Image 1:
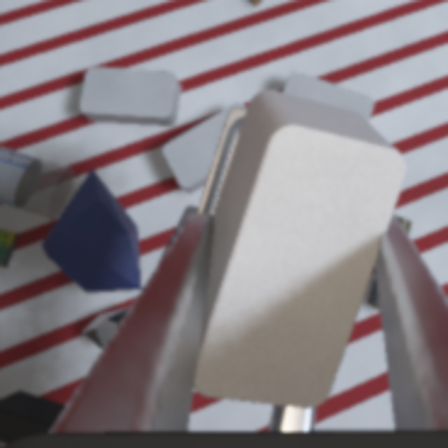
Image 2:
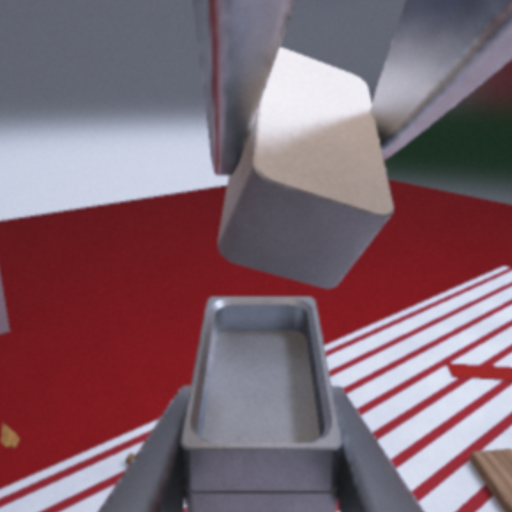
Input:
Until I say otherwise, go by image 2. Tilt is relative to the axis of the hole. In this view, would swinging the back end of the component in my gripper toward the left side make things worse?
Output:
No
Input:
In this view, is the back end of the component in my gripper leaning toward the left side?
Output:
No
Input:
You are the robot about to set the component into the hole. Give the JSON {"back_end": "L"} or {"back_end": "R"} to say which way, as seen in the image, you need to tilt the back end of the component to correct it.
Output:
{"back_end": "L"}
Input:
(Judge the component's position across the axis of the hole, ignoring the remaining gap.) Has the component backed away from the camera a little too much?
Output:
Yes
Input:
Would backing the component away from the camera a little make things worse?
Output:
Yes
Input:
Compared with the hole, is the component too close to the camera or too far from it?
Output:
Too far
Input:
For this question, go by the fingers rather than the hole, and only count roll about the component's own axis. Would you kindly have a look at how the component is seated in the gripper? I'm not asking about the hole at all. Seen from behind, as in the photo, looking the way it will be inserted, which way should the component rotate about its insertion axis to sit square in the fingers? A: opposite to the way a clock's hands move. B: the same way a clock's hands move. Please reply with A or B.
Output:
A
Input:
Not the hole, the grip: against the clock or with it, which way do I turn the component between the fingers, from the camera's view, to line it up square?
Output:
against
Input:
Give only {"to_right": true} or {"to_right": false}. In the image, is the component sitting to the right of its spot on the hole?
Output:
{"to_right": true}
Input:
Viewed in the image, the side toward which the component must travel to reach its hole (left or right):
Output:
Left
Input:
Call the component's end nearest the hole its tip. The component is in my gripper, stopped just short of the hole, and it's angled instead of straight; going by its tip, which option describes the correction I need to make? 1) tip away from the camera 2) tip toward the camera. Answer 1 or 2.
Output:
2
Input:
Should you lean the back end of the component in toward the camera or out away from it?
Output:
away
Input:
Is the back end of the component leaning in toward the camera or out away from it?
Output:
toward
